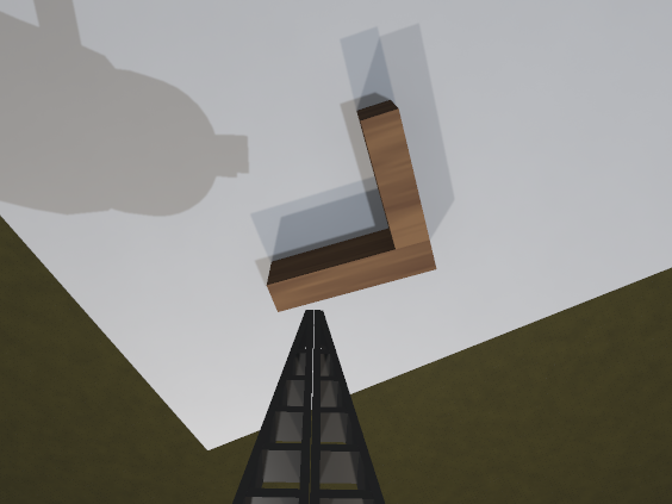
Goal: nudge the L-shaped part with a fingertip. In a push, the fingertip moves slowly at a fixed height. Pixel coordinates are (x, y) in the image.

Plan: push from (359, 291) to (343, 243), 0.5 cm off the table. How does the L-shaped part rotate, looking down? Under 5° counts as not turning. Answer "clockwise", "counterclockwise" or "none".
clockwise
